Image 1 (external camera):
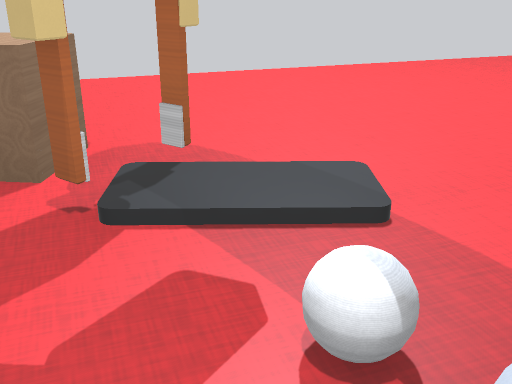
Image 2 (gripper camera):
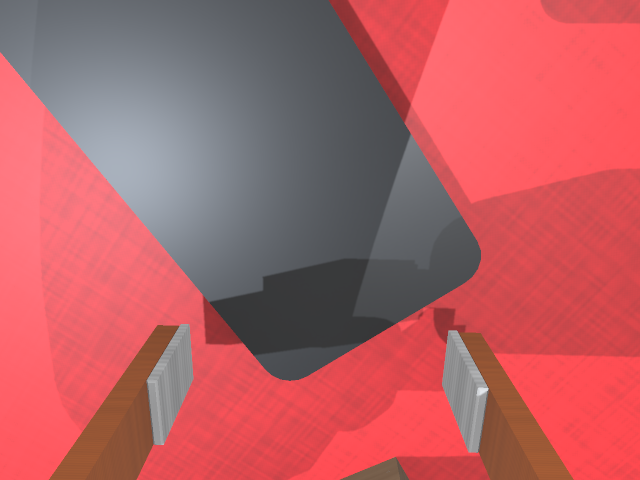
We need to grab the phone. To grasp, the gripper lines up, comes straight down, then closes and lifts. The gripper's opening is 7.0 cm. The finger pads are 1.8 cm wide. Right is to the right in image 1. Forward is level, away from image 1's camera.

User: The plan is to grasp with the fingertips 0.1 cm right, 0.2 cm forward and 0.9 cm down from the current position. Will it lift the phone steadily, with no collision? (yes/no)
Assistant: no
